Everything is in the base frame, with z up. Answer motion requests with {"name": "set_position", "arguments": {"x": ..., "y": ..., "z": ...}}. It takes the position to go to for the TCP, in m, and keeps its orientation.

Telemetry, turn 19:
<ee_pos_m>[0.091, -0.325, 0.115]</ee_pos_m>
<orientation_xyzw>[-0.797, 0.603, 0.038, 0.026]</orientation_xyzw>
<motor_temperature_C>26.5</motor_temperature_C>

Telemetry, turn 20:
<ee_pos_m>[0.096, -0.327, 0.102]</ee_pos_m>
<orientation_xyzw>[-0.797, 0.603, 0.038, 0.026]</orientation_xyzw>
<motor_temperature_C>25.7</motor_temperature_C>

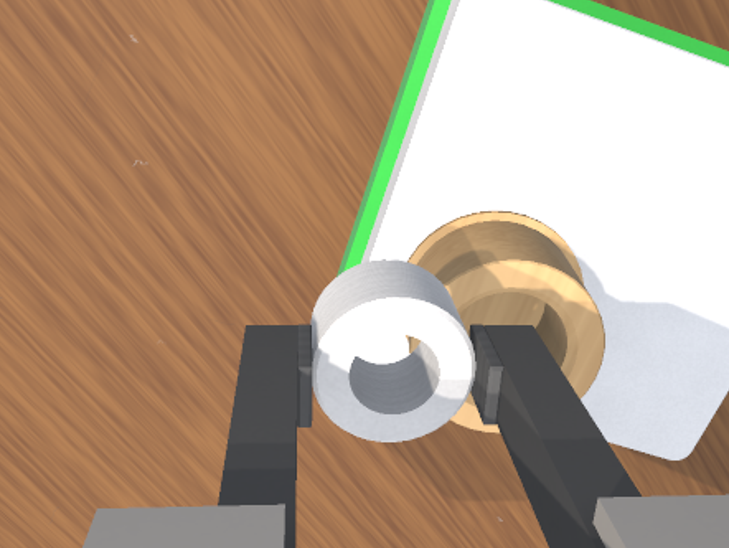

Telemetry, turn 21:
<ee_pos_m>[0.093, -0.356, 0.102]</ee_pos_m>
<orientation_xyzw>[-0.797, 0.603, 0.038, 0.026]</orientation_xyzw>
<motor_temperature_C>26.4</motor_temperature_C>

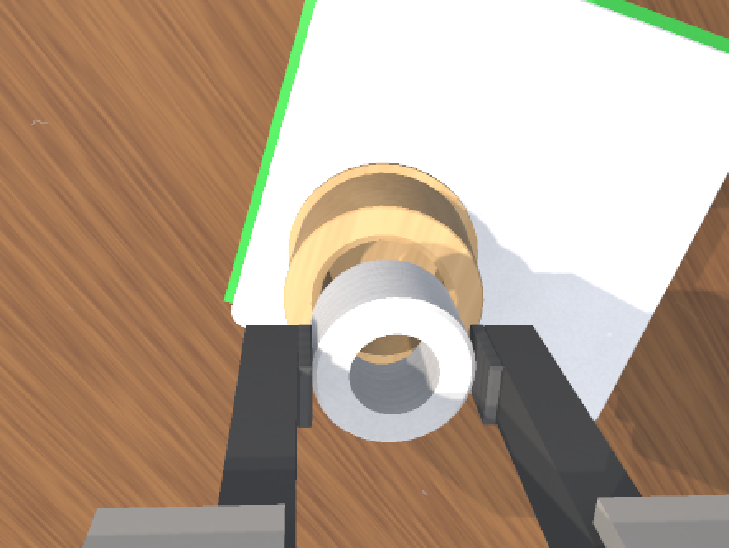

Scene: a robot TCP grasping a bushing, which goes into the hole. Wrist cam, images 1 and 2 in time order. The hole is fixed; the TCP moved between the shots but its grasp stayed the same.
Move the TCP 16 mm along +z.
{"name": "set_position", "arguments": {"x": 0.093, "y": -0.356, "z": 0.118}}
